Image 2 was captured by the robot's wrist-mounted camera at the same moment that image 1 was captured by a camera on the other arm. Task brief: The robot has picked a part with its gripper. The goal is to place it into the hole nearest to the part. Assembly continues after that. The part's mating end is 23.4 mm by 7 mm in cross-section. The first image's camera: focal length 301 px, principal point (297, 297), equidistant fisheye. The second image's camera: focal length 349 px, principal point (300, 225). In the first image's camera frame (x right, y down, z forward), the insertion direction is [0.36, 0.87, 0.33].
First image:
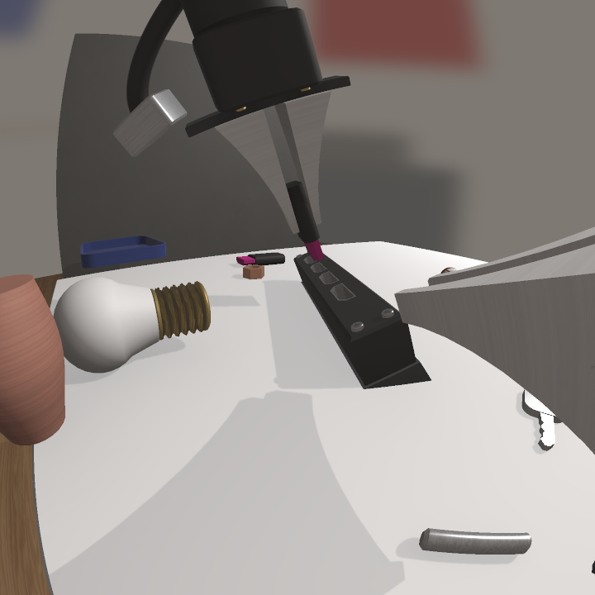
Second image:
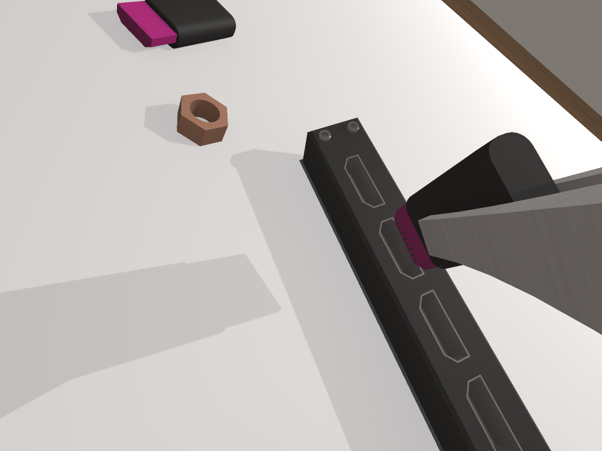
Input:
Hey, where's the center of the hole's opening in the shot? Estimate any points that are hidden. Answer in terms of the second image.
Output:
(398, 248)
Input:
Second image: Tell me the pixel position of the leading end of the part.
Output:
(411, 239)
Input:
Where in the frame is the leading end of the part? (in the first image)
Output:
(315, 255)
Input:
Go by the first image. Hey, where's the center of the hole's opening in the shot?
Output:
(317, 267)
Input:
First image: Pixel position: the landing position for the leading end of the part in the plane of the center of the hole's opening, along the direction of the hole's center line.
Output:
(319, 266)
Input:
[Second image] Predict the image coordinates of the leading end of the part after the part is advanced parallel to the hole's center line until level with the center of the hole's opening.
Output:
(402, 247)
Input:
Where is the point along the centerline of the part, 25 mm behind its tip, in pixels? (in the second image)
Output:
(452, 221)
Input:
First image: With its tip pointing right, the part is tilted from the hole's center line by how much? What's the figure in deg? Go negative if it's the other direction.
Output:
-2
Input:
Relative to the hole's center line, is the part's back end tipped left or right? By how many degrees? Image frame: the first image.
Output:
2° right
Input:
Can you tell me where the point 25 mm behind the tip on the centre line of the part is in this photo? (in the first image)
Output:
(304, 223)
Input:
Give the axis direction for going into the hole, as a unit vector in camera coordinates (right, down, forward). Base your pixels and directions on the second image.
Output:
[-0.09, 0.39, 0.92]
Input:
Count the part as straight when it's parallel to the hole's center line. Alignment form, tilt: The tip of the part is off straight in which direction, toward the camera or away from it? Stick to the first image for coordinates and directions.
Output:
The tip is off straight by 9° away from the camera.
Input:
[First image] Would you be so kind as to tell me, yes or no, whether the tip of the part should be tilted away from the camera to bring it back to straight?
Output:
No
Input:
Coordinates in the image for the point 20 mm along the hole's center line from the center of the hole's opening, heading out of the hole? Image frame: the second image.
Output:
(419, 228)
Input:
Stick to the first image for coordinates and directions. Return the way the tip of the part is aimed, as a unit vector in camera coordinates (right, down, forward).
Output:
[0.32, 0.82, 0.48]
